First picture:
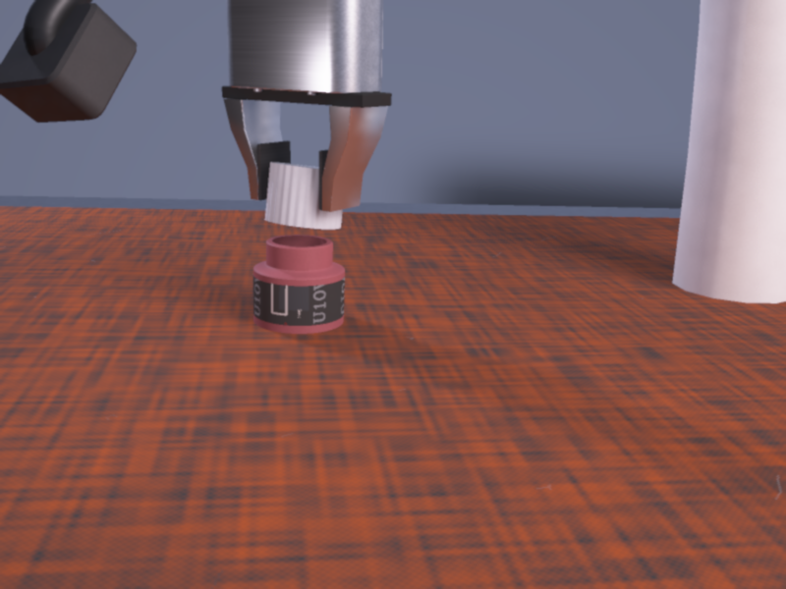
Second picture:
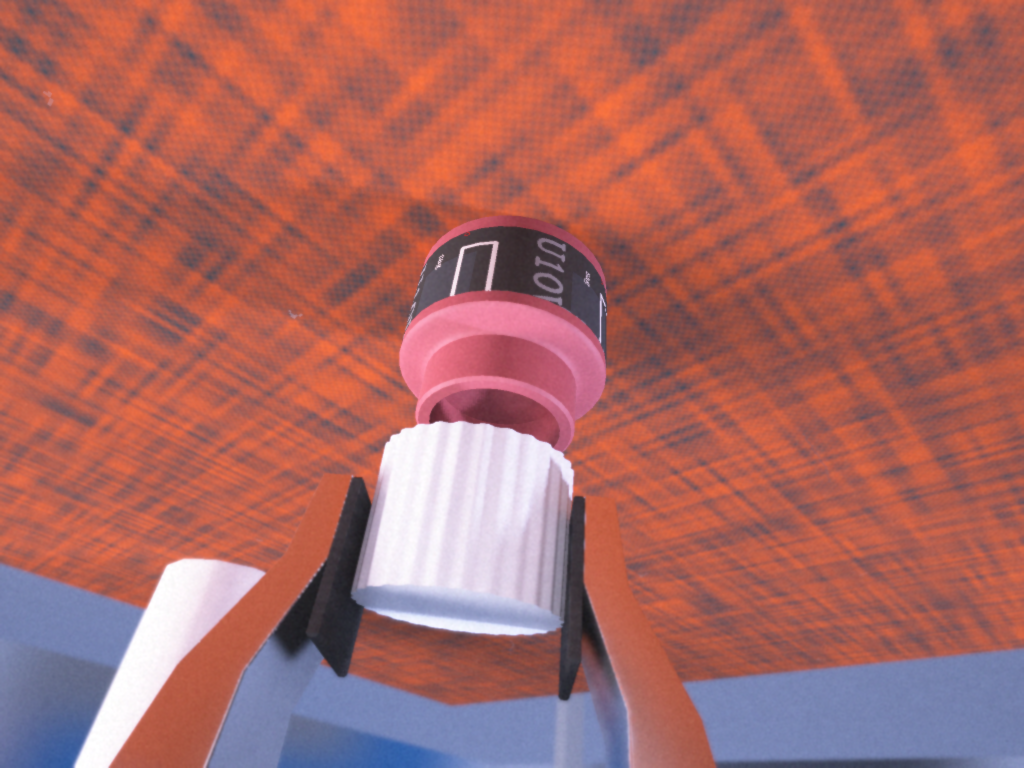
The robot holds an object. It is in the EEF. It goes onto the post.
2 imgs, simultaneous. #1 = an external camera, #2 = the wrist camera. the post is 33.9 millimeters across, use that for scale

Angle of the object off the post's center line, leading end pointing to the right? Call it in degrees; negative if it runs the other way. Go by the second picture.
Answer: 0
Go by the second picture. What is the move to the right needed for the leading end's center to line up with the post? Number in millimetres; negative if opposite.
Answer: 2.0
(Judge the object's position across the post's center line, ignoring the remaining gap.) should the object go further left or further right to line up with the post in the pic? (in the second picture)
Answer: further right
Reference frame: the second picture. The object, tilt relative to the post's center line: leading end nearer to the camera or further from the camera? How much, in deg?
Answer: 7 degrees nearer
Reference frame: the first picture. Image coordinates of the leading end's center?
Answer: [303, 223]
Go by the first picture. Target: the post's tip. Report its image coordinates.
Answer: [299, 241]
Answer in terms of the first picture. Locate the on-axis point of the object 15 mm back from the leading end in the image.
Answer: [306, 193]
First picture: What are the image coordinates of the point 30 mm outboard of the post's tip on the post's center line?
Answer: [300, 182]
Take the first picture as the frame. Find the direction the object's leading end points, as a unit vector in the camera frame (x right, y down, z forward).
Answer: [-0.12, 0.98, 0.17]
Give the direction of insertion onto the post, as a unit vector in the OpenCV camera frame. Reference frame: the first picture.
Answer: [-0.04, 0.96, 0.26]
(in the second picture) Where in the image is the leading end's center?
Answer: [479, 466]
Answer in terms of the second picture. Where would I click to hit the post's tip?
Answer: [494, 429]
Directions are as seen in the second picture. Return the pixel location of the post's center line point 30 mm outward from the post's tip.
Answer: [475, 565]
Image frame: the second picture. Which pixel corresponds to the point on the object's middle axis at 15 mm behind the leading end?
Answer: [468, 538]
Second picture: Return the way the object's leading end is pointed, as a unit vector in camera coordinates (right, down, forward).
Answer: [0.11, -0.85, 0.52]
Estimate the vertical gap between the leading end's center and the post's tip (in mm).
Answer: 9.3
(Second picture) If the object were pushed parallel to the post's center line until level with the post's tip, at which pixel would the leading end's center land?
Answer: [484, 428]
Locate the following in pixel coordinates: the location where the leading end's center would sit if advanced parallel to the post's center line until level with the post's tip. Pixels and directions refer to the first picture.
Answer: [302, 241]
